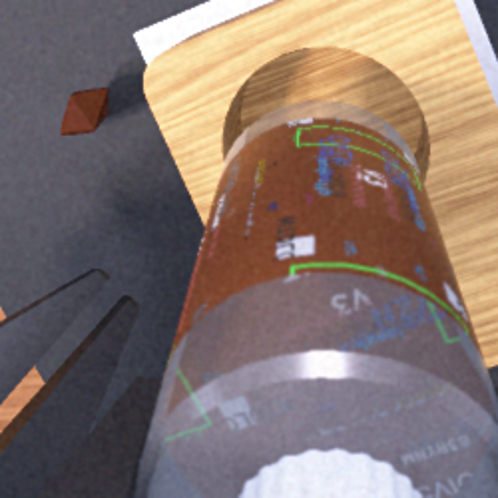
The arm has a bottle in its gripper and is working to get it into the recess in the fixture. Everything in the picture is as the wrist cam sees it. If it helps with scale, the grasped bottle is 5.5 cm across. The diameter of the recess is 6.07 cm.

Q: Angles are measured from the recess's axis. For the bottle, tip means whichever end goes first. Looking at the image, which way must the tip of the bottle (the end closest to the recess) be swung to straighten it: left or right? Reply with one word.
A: right
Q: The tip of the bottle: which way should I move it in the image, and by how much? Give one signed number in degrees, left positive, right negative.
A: -6°
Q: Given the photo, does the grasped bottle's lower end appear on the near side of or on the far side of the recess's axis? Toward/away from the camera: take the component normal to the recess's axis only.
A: Far side
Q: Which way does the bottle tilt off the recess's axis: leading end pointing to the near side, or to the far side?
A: Near side
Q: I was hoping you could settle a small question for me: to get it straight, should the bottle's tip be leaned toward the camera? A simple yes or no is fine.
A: No
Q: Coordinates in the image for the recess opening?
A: (324, 149)
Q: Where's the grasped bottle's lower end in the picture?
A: (320, 190)
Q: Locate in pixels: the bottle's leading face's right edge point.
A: (411, 204)
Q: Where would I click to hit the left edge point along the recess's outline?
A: (223, 128)
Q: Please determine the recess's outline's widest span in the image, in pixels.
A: 209
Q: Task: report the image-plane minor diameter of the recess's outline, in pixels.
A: 198
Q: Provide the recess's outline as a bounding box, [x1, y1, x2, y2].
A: [222, 46, 429, 246]
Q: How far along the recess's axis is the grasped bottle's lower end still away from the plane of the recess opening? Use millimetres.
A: 11.7 mm
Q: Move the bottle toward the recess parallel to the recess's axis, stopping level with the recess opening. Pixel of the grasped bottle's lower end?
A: (323, 174)
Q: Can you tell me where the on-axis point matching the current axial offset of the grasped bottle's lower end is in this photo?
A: (321, 163)
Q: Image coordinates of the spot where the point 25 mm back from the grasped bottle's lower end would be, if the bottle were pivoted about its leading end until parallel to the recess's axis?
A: (312, 234)
